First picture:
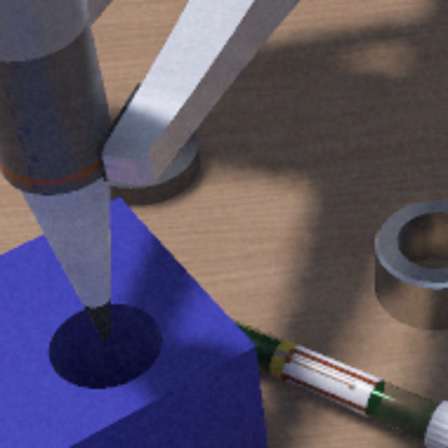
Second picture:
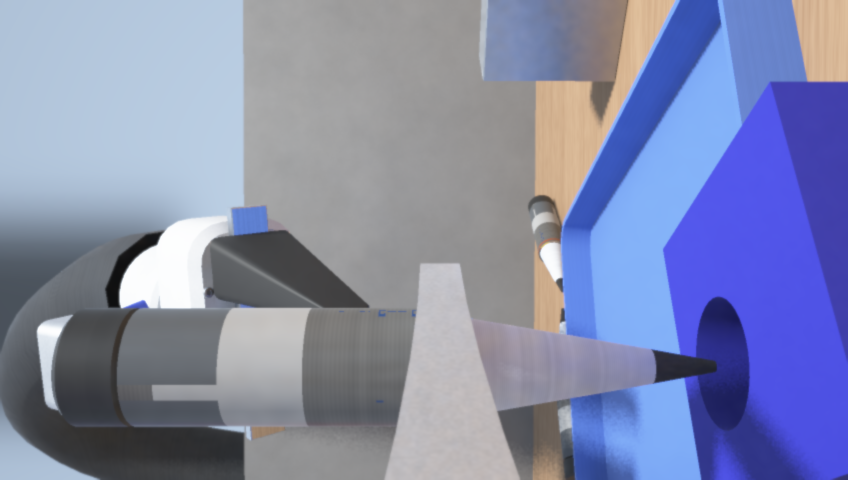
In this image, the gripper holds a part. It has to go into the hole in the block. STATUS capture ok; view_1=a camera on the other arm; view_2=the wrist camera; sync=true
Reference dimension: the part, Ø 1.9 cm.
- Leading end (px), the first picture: [106, 335]
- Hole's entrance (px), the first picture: [105, 345]
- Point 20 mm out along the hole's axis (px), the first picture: [84, 267]
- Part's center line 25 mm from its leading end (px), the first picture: [79, 235]
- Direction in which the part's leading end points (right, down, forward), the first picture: [0.06, 0.57, 0.82]
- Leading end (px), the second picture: [714, 366]
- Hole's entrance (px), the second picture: [720, 362]
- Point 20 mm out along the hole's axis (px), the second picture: [598, 362]
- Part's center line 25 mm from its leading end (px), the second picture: [561, 366]
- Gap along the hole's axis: 1.4 mm
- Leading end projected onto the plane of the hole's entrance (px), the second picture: [723, 366]
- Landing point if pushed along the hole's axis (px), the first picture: [107, 340]
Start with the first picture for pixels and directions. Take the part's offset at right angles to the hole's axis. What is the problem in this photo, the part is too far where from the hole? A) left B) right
B
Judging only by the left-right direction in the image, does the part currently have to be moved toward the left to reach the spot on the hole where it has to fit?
Yes
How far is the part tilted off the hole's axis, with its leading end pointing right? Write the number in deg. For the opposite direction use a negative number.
0
